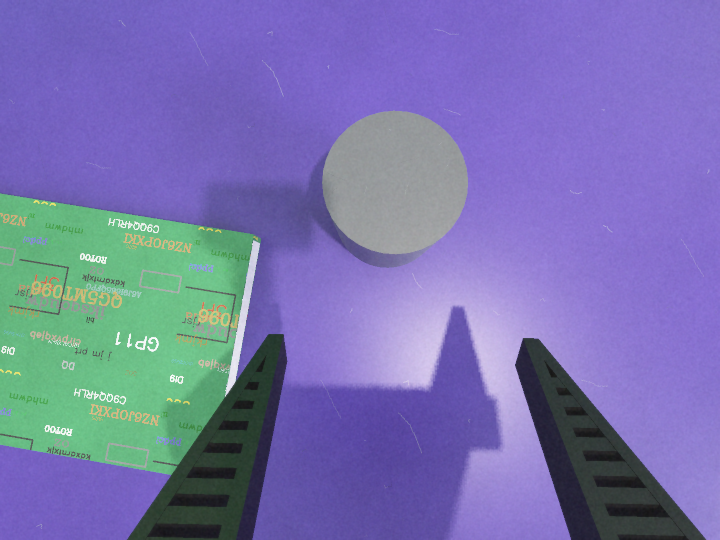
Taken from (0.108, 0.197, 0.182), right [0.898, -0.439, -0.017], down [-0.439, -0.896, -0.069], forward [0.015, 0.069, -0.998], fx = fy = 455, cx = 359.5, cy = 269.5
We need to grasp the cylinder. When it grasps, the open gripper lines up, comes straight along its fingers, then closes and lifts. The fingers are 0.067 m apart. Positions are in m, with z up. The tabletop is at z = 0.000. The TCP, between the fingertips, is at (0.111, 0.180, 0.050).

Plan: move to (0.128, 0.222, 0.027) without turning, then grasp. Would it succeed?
Yes.

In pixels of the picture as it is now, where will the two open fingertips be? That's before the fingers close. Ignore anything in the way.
(290, 208) and (485, 210)

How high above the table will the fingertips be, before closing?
0.027 m
